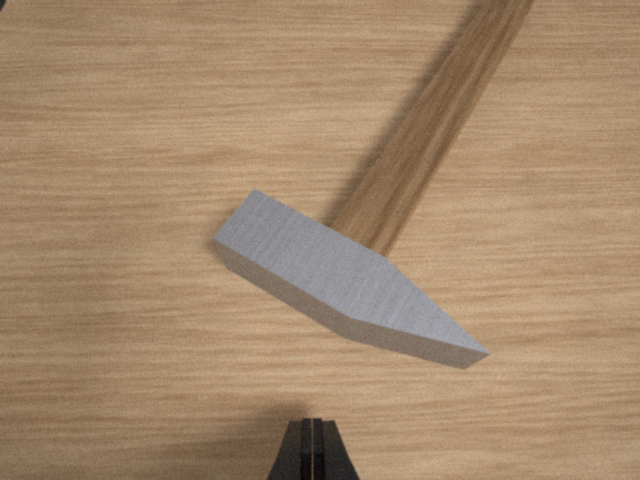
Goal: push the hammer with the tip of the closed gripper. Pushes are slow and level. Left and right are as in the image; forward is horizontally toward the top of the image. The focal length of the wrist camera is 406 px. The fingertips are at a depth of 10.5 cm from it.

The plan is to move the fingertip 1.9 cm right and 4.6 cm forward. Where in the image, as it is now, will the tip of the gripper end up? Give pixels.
(373, 274)

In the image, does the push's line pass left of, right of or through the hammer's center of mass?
Right of it

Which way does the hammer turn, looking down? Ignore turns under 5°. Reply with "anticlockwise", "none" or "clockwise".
anticlockwise
